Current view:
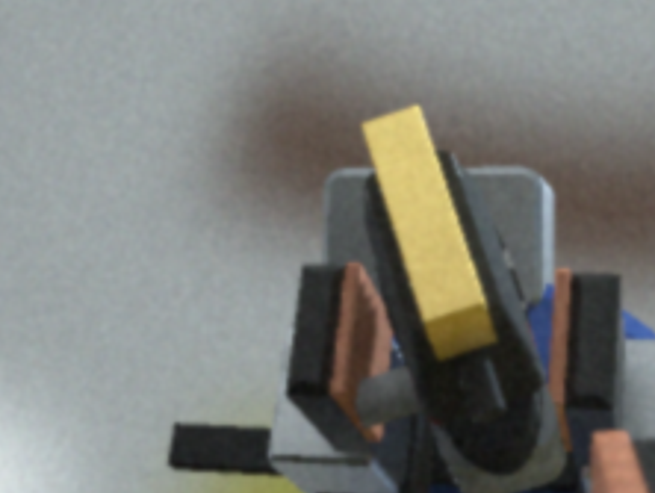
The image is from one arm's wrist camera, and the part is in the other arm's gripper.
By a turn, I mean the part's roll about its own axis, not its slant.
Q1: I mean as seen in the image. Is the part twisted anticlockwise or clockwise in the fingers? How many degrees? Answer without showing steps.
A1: 22° anticlockwise
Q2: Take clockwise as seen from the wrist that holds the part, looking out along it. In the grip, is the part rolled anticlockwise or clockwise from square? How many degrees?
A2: 22° clockwise
